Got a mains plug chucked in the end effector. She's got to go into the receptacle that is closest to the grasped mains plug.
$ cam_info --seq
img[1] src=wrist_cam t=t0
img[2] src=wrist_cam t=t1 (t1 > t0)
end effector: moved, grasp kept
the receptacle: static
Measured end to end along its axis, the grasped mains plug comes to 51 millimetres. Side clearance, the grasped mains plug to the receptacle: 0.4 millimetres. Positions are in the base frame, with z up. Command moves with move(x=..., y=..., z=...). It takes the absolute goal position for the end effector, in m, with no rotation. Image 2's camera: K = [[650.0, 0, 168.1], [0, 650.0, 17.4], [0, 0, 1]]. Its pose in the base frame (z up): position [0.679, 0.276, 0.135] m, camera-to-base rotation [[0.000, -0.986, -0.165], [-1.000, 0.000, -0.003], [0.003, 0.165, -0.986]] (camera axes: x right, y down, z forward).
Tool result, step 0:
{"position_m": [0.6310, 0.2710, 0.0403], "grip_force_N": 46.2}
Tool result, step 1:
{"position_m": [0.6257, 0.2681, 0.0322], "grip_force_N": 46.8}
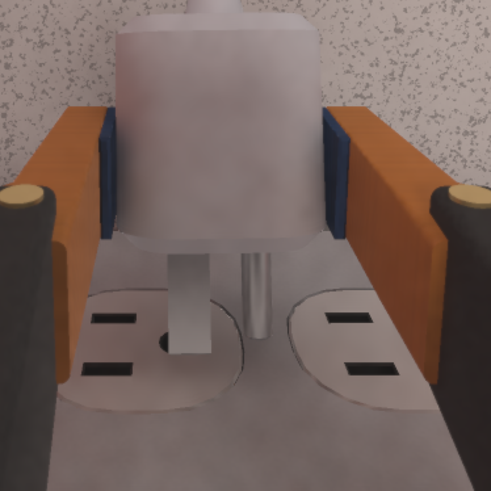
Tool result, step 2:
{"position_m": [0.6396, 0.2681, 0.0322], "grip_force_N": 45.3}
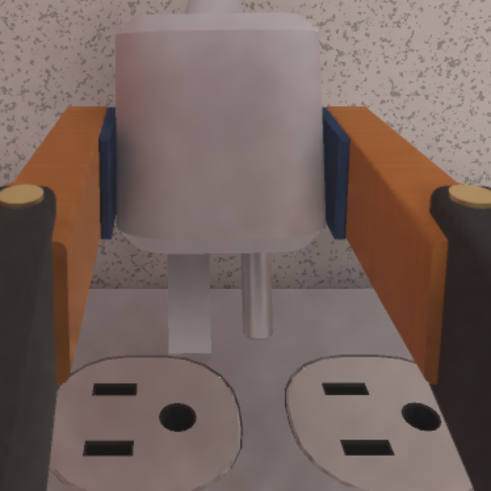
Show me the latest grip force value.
45.3 N
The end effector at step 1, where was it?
[0.6257, 0.2681, 0.0322]
